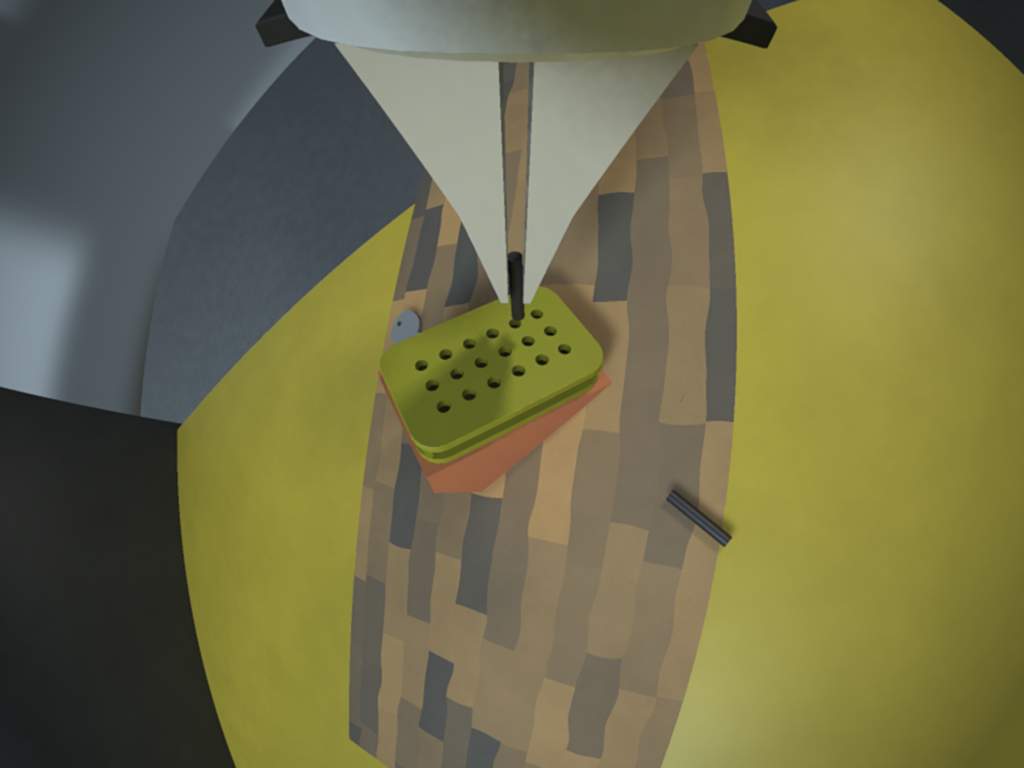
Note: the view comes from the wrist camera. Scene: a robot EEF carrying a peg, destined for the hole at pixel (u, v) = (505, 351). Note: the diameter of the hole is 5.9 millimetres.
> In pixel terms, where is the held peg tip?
(518, 315)
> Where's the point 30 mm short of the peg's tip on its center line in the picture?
(515, 262)
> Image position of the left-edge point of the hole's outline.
(498, 351)
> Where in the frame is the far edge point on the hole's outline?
(505, 346)
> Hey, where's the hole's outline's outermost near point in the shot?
(505, 357)
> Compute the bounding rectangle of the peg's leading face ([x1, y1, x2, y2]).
[511, 310, 524, 320]
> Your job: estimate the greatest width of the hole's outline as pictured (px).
14 px
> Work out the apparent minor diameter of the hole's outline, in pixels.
11 px
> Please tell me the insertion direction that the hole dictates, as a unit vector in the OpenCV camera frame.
[0.00, 0.53, 0.85]
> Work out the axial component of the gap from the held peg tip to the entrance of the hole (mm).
17.2 mm
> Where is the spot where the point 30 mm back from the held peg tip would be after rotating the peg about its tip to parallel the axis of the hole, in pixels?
(518, 261)
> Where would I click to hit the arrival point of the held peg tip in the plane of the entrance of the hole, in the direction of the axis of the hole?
(517, 341)
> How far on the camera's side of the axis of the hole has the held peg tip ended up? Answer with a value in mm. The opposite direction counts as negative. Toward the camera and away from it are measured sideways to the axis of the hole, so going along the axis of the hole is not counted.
-5.7
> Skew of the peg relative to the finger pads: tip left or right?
right
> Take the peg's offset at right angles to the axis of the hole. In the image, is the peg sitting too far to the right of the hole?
Yes
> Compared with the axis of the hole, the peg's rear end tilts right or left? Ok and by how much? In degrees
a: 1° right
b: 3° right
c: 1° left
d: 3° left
d
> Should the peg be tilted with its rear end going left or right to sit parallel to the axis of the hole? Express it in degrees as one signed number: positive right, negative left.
3
